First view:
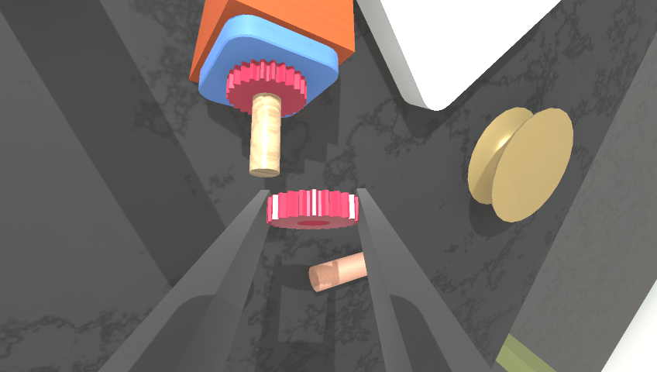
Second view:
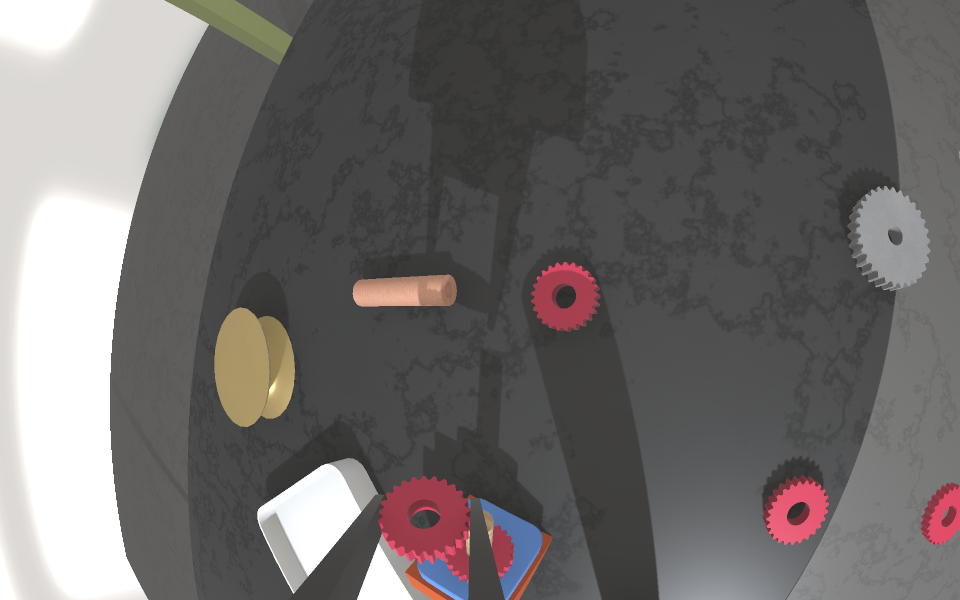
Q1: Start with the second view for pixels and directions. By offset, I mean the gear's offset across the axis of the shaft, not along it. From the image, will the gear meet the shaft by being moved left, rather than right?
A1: No

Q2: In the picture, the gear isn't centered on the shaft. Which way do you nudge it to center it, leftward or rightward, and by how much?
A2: Rightward, 21 mm

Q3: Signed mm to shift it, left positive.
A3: -21 mm

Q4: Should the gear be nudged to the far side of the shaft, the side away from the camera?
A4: Yes

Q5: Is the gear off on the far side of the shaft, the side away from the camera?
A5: No
